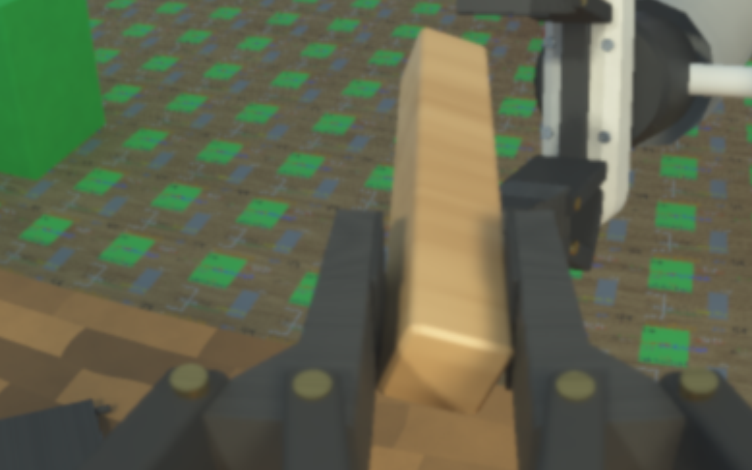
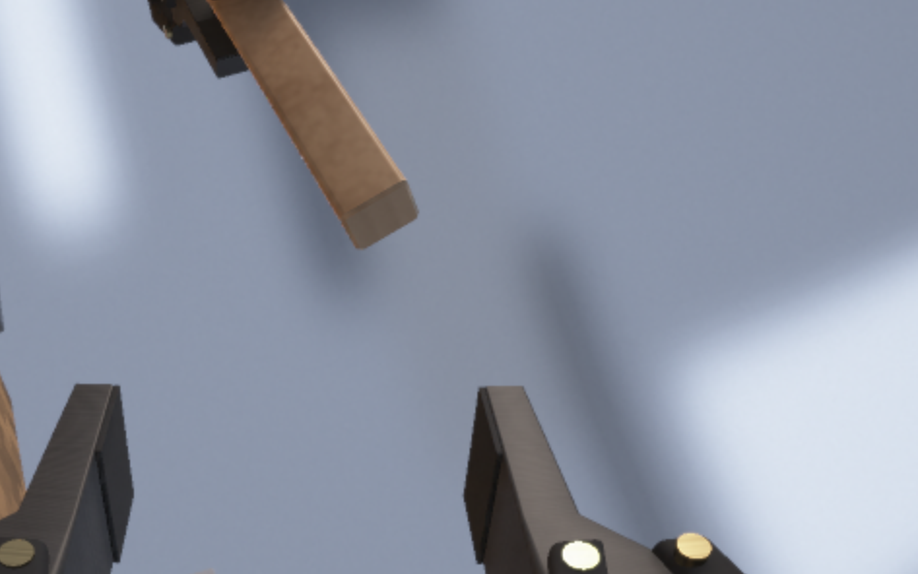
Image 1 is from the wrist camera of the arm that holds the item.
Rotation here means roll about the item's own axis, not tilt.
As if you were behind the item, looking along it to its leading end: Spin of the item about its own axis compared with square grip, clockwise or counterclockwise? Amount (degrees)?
Clockwise, 20°
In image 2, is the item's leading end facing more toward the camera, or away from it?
Toward
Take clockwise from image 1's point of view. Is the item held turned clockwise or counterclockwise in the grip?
Clockwise
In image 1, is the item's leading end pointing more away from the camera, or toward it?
Away
